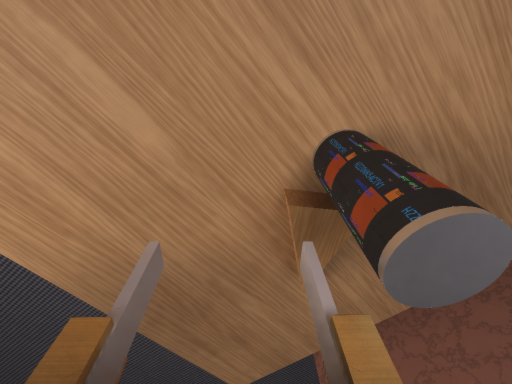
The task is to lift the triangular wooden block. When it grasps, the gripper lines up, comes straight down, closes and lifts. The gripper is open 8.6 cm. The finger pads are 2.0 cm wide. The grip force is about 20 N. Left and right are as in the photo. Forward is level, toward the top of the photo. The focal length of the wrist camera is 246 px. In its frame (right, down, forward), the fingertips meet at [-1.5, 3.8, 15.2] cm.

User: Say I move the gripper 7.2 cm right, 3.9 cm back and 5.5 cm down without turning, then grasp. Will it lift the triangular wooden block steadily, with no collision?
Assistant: No.

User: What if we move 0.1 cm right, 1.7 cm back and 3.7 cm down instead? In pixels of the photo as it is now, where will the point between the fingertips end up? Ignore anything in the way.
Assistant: [237, 238]

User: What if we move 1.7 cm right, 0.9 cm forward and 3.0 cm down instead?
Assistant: [258, 215]

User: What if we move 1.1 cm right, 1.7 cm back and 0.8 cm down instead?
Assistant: [249, 264]

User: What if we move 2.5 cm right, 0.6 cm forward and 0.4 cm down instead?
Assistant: [272, 241]
